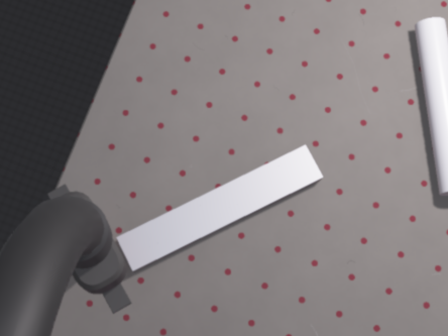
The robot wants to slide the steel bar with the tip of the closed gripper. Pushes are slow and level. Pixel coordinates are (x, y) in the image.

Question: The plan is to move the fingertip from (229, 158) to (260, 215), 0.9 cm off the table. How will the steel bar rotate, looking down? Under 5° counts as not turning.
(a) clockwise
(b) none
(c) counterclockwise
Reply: a

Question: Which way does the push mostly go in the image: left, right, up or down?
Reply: down
